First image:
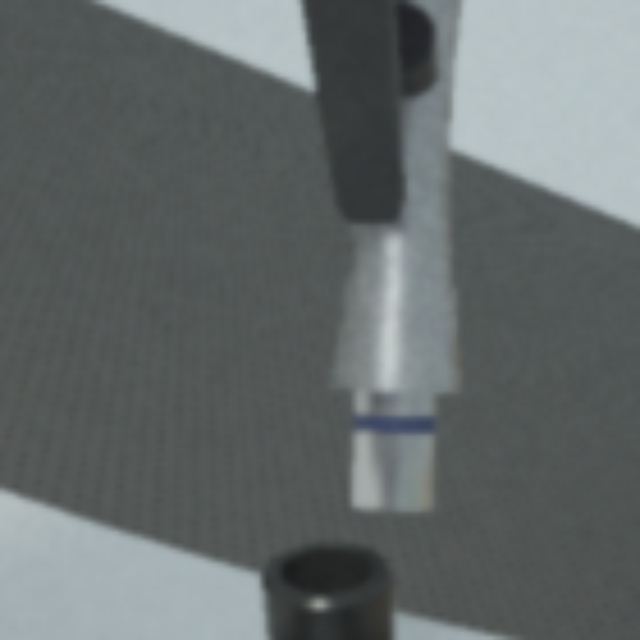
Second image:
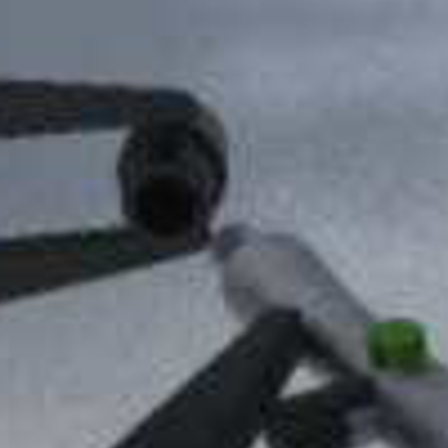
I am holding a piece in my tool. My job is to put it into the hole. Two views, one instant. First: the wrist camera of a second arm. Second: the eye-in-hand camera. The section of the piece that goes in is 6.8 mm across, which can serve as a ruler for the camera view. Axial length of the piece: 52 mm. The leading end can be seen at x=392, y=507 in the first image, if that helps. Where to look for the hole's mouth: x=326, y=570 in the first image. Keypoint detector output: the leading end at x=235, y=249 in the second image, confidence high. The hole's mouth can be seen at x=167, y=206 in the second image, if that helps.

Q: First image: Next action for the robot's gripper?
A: Swing the piece's tail end 4.7° left and 21.1° towards the camera, pivoting on its leading end. Move the piece 5.6 mm left and 6.5 mm towards the camera. Then push it straight in.
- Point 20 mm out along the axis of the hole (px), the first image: x=311, y=331
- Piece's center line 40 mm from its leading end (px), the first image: x=409, y=42
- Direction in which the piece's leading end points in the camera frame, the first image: [-0.03, 0.98, -0.22]
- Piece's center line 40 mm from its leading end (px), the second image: x=426, y=412
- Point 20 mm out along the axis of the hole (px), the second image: x=156, y=276
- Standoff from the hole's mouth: 2.1 mm
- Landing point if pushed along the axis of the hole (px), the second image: x=235, y=242
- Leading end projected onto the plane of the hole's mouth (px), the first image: x=393, y=529
